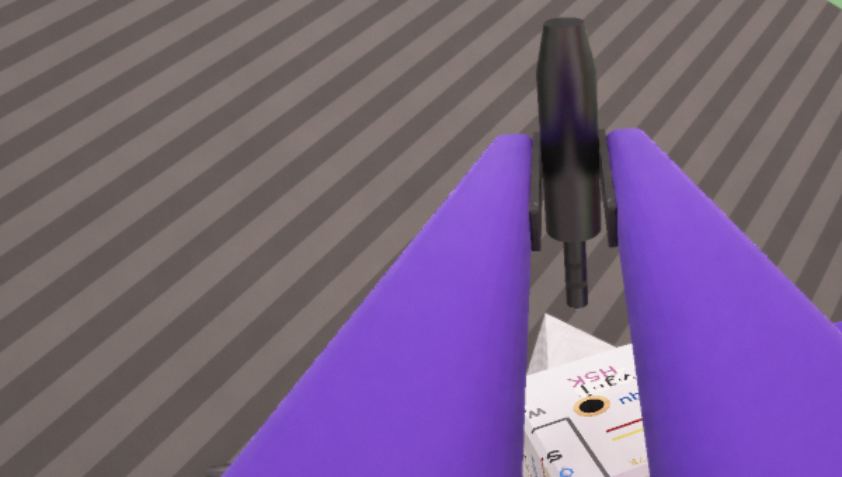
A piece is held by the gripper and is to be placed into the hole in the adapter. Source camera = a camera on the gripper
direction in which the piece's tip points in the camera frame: [0.04, 0.91, 0.41]
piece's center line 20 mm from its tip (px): (572, 193)
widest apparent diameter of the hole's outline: 25 px
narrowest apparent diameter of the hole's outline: 13 px
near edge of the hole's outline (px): (592, 412)
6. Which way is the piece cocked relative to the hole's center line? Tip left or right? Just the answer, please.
left
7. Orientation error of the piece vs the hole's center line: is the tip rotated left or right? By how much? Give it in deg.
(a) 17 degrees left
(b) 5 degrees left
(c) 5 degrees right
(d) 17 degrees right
b
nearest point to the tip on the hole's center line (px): (574, 300)
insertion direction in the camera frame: [0.15, 0.96, 0.24]
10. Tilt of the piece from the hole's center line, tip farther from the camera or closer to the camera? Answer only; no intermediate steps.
farther
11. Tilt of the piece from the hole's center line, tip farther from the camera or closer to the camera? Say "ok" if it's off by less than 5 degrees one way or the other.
farther
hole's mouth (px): (591, 406)
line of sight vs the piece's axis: 56 degrees
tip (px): (577, 305)
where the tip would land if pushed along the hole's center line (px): (594, 411)
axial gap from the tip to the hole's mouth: 19.3 mm
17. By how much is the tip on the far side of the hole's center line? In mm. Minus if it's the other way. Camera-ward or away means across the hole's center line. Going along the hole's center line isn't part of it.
-1.9
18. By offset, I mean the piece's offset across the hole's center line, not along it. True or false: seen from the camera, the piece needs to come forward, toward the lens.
False
